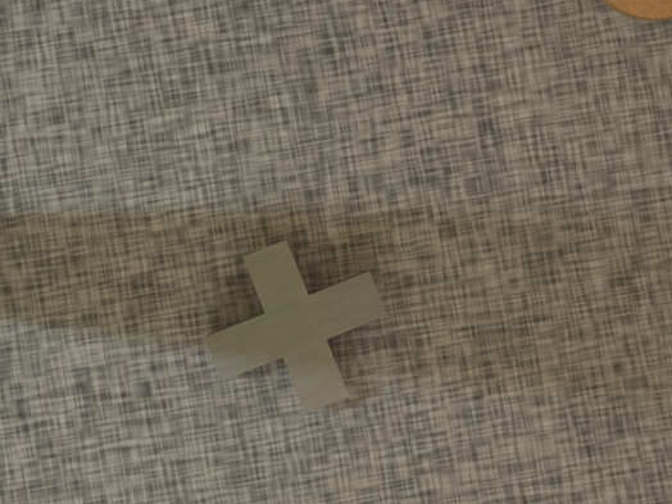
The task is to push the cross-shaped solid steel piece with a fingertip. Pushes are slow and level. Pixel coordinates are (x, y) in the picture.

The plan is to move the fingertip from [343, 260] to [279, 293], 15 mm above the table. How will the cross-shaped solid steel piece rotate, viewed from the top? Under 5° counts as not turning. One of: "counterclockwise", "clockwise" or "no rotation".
counterclockwise

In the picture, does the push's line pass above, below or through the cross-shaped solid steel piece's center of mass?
Above it

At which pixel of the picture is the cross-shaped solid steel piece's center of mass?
[295, 324]
